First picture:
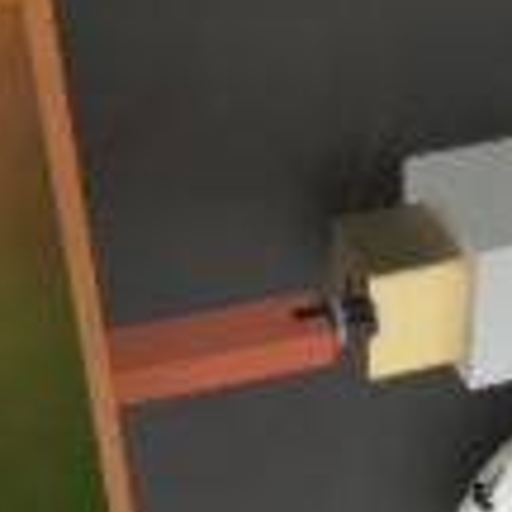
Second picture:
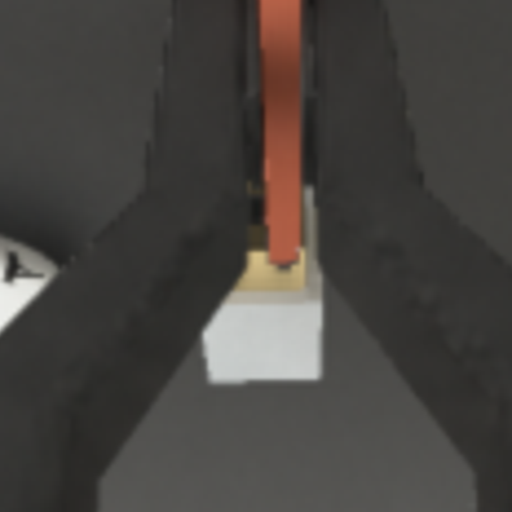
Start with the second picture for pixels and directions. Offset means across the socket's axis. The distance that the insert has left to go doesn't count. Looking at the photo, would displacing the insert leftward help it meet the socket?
Yes

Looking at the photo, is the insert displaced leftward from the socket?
No

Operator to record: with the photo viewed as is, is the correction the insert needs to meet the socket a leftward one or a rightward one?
Leftward

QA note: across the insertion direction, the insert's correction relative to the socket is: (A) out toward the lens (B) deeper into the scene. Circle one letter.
B

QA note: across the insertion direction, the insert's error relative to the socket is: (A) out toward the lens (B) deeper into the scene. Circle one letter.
A

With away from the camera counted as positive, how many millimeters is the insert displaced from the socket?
-8.0 mm
